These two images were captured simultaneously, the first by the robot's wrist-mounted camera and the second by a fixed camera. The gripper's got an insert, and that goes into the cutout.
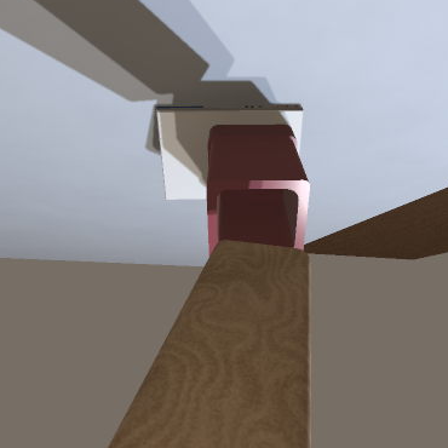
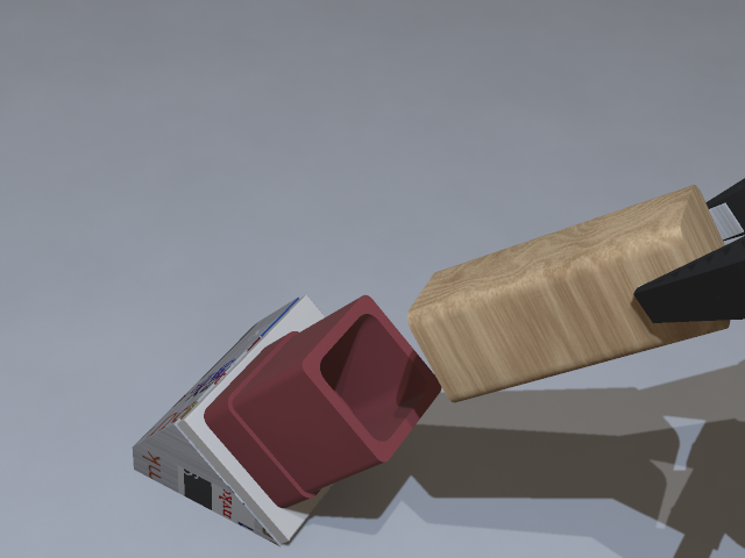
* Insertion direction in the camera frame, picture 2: [-0.61, 0.36, 0.71]
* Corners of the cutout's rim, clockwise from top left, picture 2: (367, 307), (431, 384), (382, 448), (314, 367)
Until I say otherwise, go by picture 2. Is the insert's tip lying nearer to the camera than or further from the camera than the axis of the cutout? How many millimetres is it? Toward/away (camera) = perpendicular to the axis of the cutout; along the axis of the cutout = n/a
1 mm further
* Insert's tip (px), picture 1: (259, 287)
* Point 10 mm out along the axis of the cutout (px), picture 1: (258, 235)
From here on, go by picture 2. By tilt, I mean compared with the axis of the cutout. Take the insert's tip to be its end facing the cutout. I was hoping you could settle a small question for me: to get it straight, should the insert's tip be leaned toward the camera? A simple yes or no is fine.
No
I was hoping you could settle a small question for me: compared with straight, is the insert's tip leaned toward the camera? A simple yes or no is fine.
Yes
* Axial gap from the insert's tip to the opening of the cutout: 42 mm
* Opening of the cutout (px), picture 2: (374, 376)
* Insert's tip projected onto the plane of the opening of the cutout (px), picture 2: (375, 371)
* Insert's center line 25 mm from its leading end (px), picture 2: (504, 318)
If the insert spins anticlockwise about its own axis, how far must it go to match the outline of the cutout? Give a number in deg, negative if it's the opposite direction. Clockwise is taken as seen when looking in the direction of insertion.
1
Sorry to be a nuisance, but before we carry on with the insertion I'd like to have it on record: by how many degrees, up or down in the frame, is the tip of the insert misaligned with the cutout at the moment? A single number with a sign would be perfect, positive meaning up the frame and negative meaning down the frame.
+8°
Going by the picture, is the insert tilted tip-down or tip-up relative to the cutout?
tip-up
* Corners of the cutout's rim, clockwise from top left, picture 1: (216, 189), (299, 188), (293, 253), (218, 254)
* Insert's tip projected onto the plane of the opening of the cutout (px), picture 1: (253, 224)
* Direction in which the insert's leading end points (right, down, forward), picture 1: [0.21, -0.23, 0.95]
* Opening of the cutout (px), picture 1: (256, 223)
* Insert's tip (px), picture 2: (445, 336)
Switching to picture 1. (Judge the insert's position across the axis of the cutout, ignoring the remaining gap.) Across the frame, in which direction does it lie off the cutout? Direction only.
left
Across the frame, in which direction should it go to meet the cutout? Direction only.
right
